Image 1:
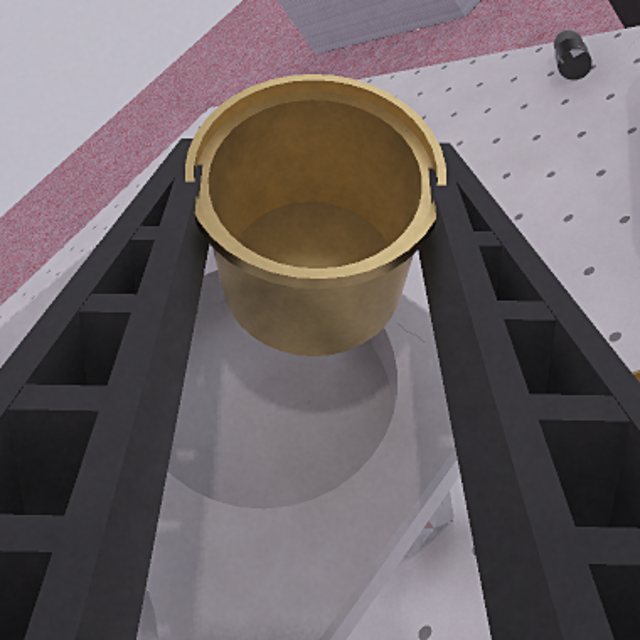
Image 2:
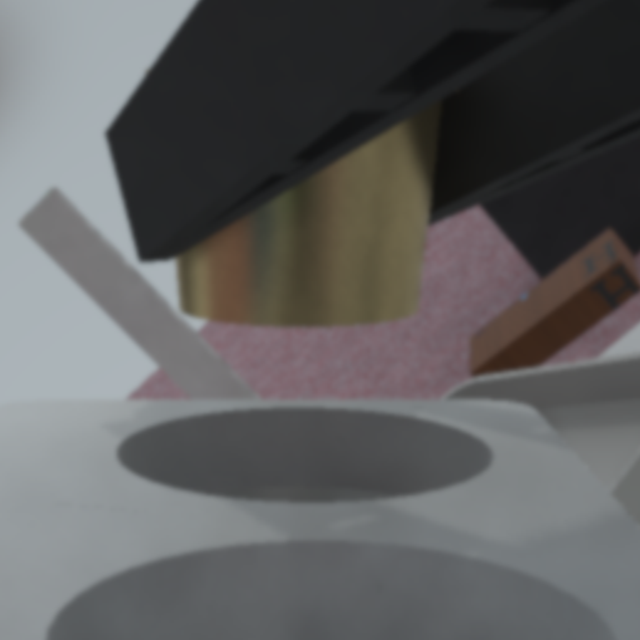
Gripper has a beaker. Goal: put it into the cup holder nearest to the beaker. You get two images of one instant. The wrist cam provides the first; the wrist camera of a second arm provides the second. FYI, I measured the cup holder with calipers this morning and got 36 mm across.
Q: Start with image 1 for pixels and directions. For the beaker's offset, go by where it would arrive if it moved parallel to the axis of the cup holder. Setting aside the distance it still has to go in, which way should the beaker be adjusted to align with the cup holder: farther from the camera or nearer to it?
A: Nearer
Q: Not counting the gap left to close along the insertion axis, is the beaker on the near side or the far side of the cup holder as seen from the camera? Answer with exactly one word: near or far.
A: far
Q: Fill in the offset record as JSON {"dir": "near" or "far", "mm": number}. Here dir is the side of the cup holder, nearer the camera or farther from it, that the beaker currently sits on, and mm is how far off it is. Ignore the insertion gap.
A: {"dir": "far", "mm": 8.2}
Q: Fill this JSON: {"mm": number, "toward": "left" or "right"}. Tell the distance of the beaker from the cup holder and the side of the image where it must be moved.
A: {"mm": 6.4, "toward": "left"}
